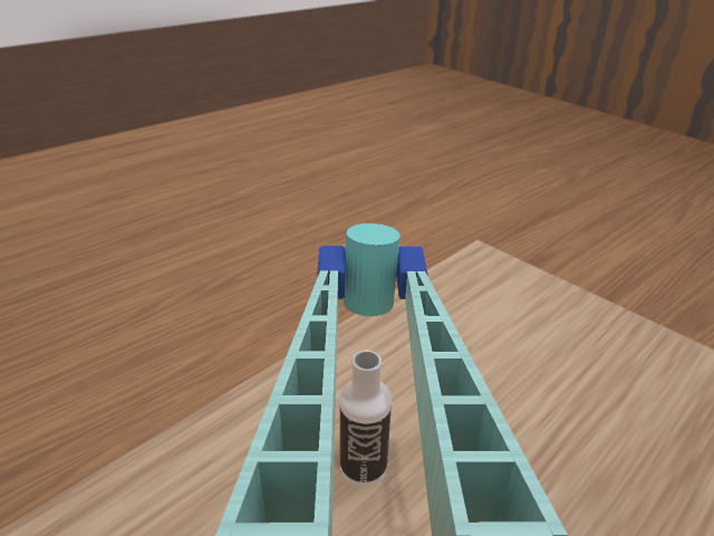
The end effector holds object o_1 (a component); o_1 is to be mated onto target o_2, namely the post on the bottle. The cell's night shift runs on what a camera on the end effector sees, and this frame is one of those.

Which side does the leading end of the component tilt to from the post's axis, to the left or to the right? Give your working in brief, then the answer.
Leading end at [368, 303]
20 mm back along its center line: [372, 251]
If it were straight, that would be at [369, 254]
The difference has a component of 2.1 px to the right
At about 3.05 px/mm, that's 2.1 / 3.05 = 0.7 mm
Its tail end leans asin(0.7 / 20) = 2° that way, so its leading end points to the left
So: Left

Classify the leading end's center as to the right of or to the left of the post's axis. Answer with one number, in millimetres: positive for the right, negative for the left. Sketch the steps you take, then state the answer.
Leading end at [368, 303], post at [366, 360]
Gap along the axis ≈ 28.2 mm
Pushed straight on, it lands at [366, 362]
Its miss has a component of 0.3 px to the left
Scale that way ≈ 2.65 px/mm
Offset = 0.3 / 2.65 = 0.1 mm
So: -0.1

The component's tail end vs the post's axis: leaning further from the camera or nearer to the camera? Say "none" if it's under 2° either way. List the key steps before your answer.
Leading end at [368, 303]
20 mm back along its center line: [372, 251]
If it were straight, that would be at [369, 254]
The difference has a component of 4.4 px further from the camera
At about 1.66 px/mm, that's 4.4 / 1.66 = 2.7 mm
Its tail end leans asin(2.7 / 20) = 8° that way, so its leading end points nearer to the camera
So: Further

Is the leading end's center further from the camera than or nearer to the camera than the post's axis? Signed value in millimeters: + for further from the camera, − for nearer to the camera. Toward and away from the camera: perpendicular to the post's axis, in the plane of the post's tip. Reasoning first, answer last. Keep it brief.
Leading end at [368, 303], post at [366, 360]
Gap along the axis ≈ 28.2 mm
Pushed straight on, it lands at [366, 362]
Its miss has a component of 2.2 px nearer to the camera
Scale that way ≈ 1.88 px/mm
Offset = 2.2 / 1.88 = 1.2 mm
So: -1.2

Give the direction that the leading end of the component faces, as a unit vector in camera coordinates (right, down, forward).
[-0.05, 0.89, 0.45]

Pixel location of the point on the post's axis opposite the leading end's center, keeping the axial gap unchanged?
[368, 301]
